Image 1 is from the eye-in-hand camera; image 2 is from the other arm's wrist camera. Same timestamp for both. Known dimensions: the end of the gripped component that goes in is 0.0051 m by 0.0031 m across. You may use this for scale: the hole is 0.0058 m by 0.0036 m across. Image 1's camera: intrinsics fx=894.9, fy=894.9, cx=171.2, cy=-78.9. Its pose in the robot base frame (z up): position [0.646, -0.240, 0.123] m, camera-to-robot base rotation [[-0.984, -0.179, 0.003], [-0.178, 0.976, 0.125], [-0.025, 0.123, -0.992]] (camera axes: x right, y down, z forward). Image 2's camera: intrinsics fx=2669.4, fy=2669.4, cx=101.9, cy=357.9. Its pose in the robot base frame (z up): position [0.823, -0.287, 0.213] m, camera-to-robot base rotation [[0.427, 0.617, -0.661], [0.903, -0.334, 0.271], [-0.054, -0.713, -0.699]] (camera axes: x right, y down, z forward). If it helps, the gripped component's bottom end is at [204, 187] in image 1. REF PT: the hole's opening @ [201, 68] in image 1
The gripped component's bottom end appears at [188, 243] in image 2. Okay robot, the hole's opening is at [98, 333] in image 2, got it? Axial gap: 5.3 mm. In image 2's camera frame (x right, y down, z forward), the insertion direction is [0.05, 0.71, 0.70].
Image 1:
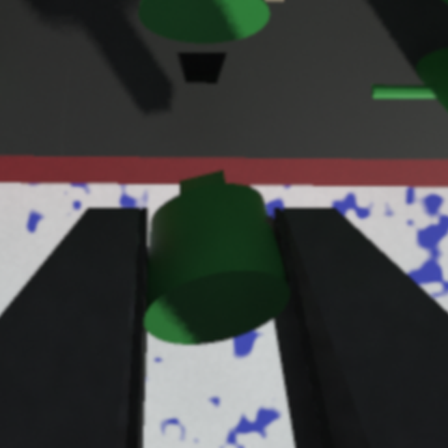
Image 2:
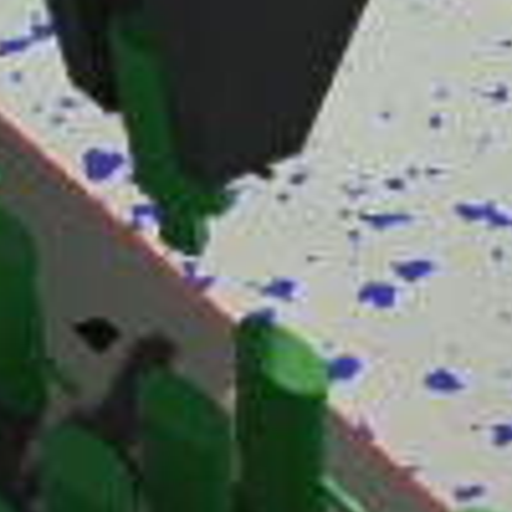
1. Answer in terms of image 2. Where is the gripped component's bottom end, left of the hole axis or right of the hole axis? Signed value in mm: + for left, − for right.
-10

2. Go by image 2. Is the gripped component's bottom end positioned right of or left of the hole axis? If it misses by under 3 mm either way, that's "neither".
Right

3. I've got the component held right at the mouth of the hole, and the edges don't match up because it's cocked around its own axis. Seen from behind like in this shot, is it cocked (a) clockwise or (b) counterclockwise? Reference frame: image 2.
b

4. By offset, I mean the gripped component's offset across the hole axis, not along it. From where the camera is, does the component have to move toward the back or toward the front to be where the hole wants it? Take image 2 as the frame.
front
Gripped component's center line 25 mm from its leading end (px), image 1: [215, 294]
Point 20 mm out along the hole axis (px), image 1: [203, 130]
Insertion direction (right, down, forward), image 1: [0.03, -0.12, 0.99]
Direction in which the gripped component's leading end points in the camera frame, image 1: [0.00, -0.05, 1.00]
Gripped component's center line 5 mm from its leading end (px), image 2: [183, 207]
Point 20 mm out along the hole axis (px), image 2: [87, 185]
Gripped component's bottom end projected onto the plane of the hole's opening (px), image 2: [190, 281]
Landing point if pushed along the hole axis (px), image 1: [204, 168]
